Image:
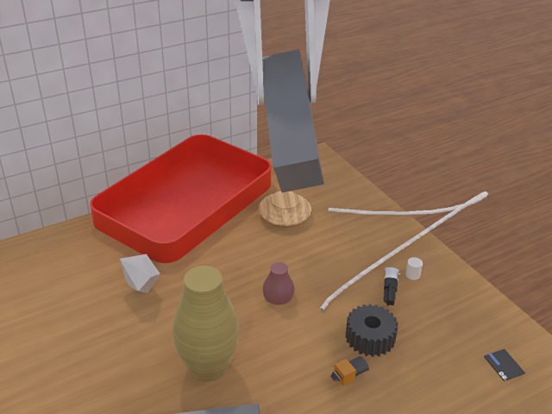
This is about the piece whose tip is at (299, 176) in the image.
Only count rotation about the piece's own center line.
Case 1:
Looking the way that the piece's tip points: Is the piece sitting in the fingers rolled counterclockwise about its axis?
no
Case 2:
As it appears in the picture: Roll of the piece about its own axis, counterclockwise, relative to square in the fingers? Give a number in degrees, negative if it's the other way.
14
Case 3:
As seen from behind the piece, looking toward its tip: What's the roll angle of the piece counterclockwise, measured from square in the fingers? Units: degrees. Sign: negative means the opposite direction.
-14
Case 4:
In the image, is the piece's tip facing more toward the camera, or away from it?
toward
